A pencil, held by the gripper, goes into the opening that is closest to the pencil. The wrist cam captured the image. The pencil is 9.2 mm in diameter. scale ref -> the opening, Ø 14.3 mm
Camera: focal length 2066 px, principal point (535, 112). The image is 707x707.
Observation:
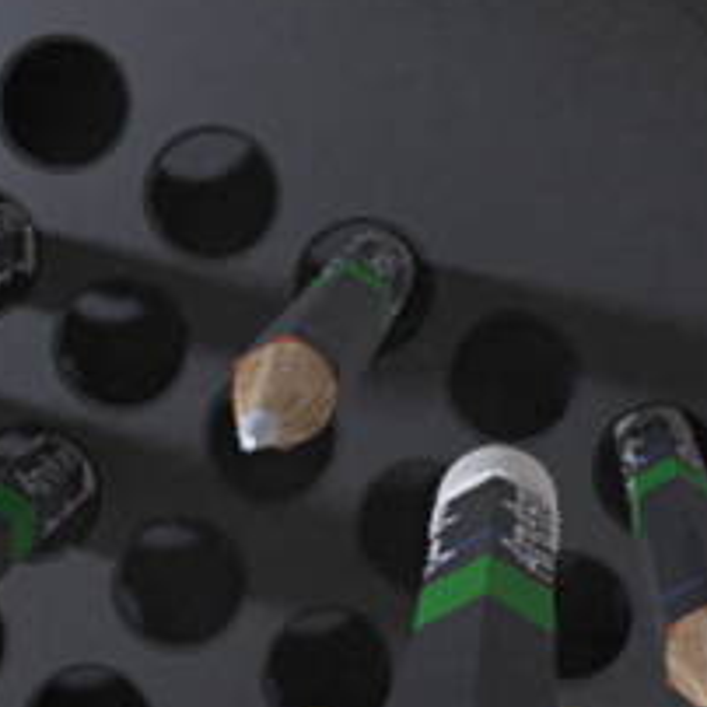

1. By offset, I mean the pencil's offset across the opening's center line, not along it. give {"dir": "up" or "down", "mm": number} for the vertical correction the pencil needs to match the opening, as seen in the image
{"dir": "down", "mm": 2.0}

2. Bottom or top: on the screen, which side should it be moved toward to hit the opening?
bottom

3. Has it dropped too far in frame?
No
